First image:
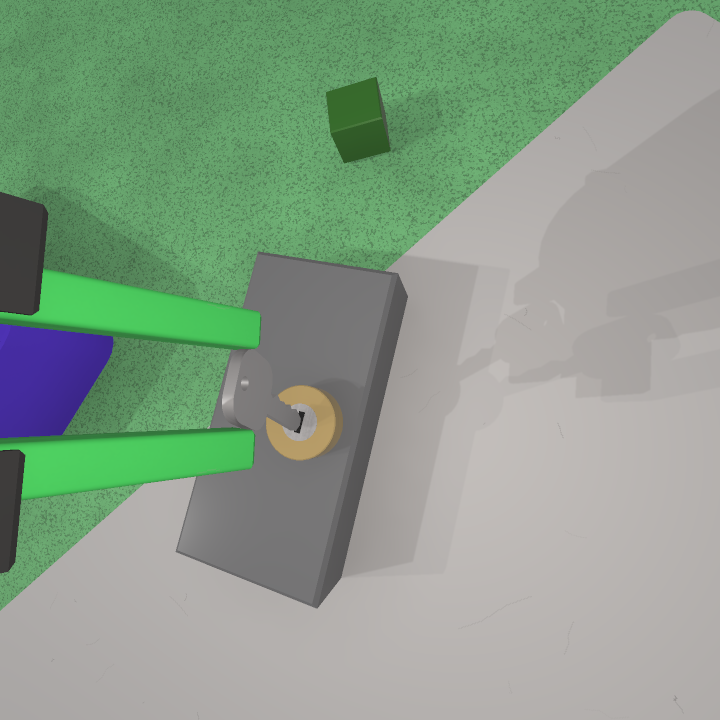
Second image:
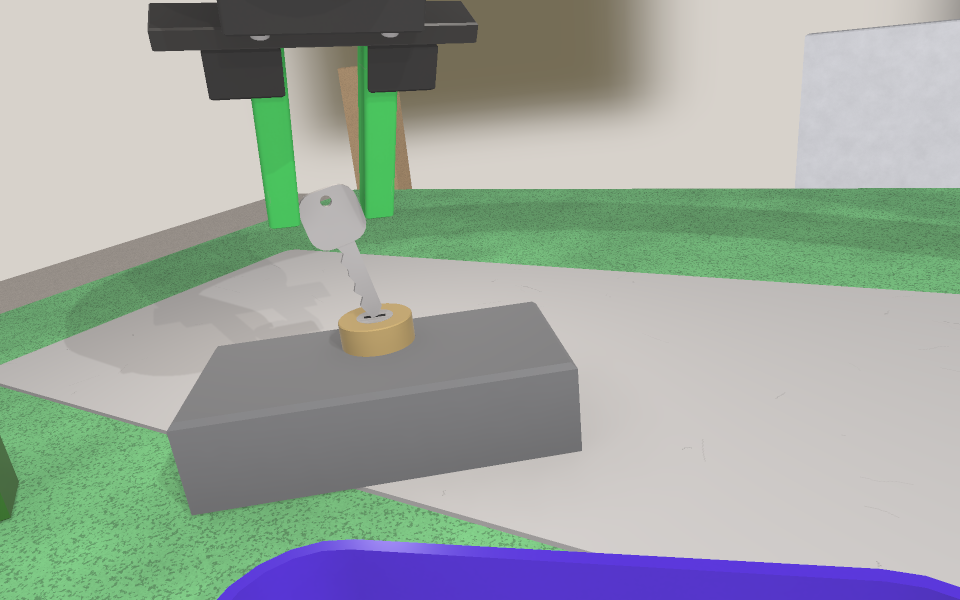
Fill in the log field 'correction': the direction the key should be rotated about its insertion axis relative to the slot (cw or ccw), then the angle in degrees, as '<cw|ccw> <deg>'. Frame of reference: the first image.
cw 11
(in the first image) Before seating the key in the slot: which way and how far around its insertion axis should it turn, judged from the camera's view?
clockwise 11°
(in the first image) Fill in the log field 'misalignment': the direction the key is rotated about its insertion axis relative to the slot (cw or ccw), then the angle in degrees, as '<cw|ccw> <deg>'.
ccw 11
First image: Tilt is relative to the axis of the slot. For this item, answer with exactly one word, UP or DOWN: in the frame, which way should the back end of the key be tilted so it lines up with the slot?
DOWN
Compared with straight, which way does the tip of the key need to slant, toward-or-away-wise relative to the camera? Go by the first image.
Toward the camera
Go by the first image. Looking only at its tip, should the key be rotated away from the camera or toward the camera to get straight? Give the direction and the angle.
Toward the camera, 2°
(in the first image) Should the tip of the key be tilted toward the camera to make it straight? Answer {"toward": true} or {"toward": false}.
{"toward": true}
